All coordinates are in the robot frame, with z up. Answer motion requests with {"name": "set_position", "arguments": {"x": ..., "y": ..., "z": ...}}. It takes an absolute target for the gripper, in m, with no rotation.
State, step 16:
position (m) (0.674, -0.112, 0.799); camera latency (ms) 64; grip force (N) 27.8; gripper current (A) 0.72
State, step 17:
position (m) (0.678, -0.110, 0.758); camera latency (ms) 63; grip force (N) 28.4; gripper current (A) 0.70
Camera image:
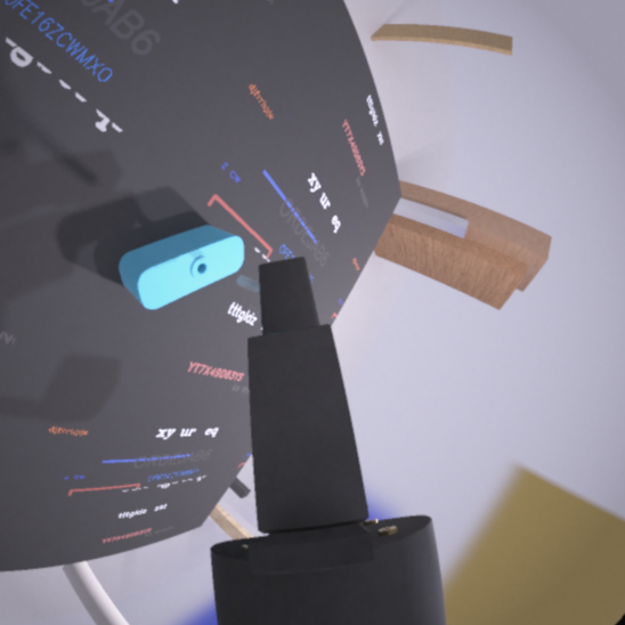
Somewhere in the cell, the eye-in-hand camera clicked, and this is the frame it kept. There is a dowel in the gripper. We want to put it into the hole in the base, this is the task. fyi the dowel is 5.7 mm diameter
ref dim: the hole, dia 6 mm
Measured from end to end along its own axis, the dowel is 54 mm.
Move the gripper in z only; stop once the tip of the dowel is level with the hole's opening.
{"name": "set_position", "arguments": {"x": 0.678, "y": -0.110, "z": 0.734}}

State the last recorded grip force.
28.4 N
